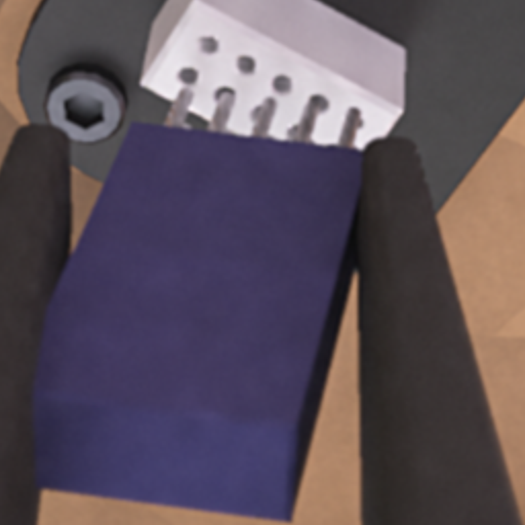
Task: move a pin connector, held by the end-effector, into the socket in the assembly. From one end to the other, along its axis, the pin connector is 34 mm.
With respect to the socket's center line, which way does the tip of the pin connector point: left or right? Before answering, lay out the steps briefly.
Tip at (269, 122)
30 mm back along its center line: (167, 414)
If it were straight, that would be at (231, 444)
The difference has a component of 66.6 px left
At about 20.31 px/mm, that's 66.6 / 20.31 = 3.3 mm
Its tail end leans asin(3.3 / 30) = 6° that way, so its tip points right
Final answer: right
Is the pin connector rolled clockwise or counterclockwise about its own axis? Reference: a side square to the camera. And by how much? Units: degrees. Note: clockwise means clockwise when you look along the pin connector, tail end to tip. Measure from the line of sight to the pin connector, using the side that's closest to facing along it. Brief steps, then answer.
Across its tip, its midline runs from (178, 111) to (360, 133)
Square to the camera, that would run from (181, 91) to (356, 153)
So it's rolled about 15° counterclockwise
Final answer: counterclockwise, 15°
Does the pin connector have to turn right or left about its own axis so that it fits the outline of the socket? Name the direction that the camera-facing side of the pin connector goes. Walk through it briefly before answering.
Across its tip, its midline runs from (178, 111) to (360, 133)
Matched to the socket, that would run from (189, 74) to (347, 169)
So it's rolled about 28° left
Final answer: right
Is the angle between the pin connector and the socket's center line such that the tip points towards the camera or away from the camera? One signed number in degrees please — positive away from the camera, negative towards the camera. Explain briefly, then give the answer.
Tip at (269, 122)
30 mm back along its center line: (167, 414)
If it were straight, that would be at (231, 444)
The difference has a component of 20.3 px towards the camera
At about 15.55 px/mm, that's 20.3 / 15.55 = 1.3 mm
Its tail end leans asin(1.3 / 30) = 2° that way, so its tip points away from the camera
Final answer: 2
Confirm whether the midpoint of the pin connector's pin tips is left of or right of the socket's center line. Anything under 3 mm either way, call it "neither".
neither
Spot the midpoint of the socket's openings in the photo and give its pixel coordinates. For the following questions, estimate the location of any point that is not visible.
(271, 100)
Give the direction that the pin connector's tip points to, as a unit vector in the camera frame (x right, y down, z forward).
[0.15, -0.56, 0.82]
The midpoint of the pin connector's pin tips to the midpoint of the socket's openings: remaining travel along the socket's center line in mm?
2.6 mm
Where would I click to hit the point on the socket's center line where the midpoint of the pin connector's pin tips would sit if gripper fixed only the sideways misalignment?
(268, 123)
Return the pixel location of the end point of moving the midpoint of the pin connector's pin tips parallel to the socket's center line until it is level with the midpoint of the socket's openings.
(271, 99)
